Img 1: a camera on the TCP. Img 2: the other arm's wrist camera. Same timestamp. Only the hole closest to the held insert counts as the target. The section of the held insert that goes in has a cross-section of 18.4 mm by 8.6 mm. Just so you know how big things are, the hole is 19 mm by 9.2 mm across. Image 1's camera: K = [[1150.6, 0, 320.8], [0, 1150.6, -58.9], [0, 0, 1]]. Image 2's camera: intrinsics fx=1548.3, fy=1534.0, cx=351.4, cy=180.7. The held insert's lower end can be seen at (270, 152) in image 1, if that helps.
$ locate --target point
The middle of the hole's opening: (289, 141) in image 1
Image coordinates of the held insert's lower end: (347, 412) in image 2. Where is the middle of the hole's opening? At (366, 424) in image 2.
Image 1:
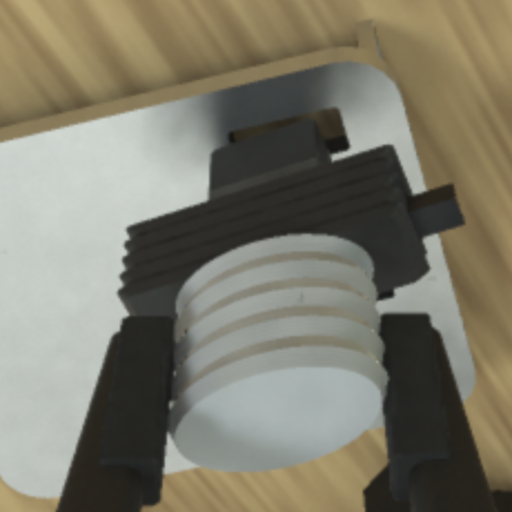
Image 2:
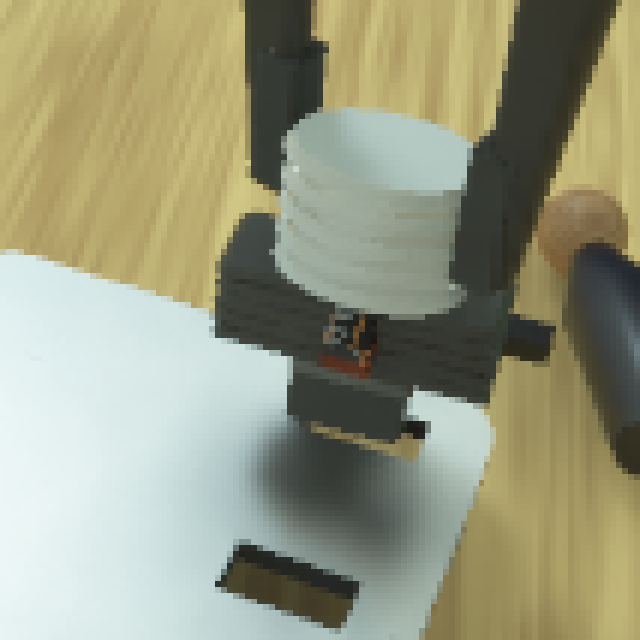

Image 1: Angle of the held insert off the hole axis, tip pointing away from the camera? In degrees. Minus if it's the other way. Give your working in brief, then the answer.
If it were straight, the held insert would be seen about 37° from end-on
It's seen about 37° from end-on
Its tail end leans 37 - 37 = 0°
Answer: 0

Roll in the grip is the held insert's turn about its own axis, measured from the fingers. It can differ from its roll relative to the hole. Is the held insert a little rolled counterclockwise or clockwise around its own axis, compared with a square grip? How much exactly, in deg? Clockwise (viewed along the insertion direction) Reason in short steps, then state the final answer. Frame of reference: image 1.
Across its tip, its midline runs from (221, 168) to (320, 136)
Square in the fingers, that would run from (217, 153) to (323, 151)
So it's rolled about 20° counterclockwise
Answer: Counterclockwise, 20°

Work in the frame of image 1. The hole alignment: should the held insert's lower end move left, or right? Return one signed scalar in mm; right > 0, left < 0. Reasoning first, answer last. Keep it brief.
Tip at (270, 152), hole at (289, 141)
Gap along the axis ≈ 1.5 mm
Pushed straight in, it lands at (270, 147)
Its miss has a component of 18.6 px left
Scale that way ≈ 6.04 px/mm
Offset = 18.6 / 6.04 = 3.1 mm
Answer: 3.1

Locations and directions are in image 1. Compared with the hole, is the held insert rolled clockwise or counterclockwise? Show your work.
Across its tip, its midline runs from (221, 168) to (320, 136)
Matched to the hole, that would run from (219, 165) to (322, 140)
So it's rolled about 5° counterclockwise
Answer: Counterclockwise

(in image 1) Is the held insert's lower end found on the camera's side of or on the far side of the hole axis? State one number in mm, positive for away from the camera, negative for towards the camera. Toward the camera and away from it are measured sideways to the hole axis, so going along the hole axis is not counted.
1.1
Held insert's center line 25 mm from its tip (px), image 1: (273, 258)
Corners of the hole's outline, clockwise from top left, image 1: (226, 132), (338, 106), (351, 149), (241, 175)
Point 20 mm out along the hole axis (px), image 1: (291, 221)
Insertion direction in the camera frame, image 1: [-0.04, -0.45, 0.89]
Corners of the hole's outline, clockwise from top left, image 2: (320, 386), (431, 423), (414, 463), (299, 424)
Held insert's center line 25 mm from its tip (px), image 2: (365, 299)
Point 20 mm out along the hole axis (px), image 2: (380, 333)
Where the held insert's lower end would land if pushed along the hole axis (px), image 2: (346, 418)
